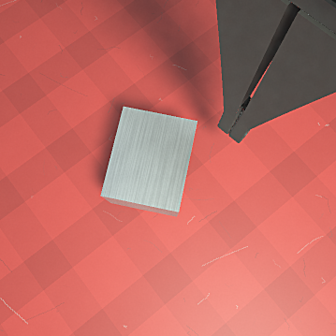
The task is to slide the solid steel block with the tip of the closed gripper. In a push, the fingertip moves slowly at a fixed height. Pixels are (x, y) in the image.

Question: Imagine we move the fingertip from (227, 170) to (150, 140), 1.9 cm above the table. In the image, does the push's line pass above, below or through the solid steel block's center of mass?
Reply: Above it

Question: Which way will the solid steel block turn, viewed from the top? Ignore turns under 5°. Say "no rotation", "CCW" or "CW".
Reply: CCW
